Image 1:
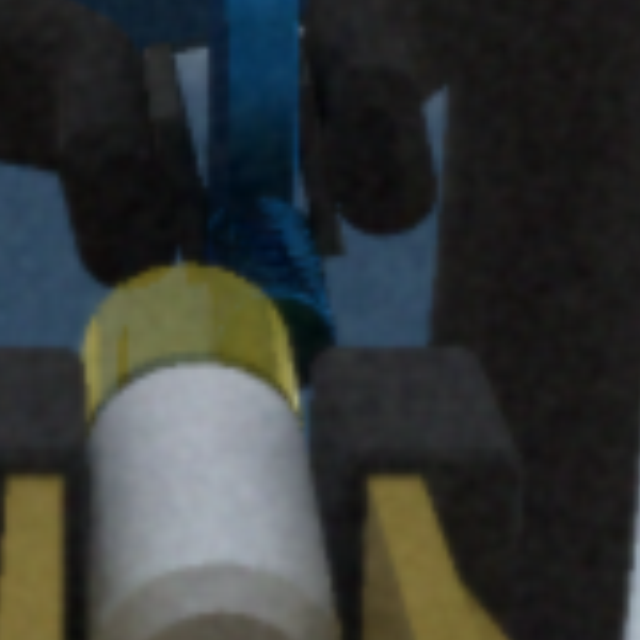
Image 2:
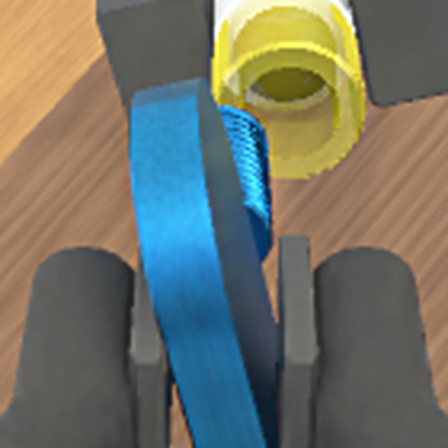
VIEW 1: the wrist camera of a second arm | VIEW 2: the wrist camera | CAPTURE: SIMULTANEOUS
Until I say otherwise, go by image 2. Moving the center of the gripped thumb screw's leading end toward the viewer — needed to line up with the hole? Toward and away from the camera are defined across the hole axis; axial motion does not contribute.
Yes

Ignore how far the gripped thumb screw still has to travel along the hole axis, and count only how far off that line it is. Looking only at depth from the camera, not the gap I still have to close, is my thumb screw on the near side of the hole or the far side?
It's on the far side.
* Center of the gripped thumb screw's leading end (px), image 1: [276, 345]
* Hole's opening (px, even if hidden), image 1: [185, 355]
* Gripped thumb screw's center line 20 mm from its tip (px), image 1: [255, 218]
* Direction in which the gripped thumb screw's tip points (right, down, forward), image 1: [0.00, 0.43, -0.90]
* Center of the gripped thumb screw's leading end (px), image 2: [222, 145]
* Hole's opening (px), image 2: [289, 113]
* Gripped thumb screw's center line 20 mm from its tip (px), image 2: [222, 266]
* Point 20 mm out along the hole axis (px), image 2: [297, 230]
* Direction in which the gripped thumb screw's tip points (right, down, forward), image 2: [0.00, -0.54, 0.84]
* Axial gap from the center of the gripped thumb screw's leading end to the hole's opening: 2.3 mm
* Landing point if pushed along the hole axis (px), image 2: [222, 133]
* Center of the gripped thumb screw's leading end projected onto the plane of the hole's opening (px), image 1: [279, 362]

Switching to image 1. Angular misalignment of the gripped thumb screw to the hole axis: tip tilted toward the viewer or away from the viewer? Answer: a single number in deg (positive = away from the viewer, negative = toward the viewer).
0
